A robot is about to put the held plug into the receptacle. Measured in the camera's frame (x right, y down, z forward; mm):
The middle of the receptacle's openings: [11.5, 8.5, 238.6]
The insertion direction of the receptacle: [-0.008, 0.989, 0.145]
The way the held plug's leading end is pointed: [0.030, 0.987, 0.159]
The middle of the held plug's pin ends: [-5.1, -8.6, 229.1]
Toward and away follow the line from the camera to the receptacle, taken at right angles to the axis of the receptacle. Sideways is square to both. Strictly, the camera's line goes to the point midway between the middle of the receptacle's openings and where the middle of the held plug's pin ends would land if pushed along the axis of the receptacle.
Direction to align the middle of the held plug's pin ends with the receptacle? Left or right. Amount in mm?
17 mm right
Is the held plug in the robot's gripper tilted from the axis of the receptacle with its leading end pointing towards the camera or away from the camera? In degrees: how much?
1° away
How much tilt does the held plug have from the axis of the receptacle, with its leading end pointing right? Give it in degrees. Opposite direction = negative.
2
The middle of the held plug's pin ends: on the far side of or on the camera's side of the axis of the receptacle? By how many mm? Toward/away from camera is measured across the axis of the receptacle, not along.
7 mm to the camera's side
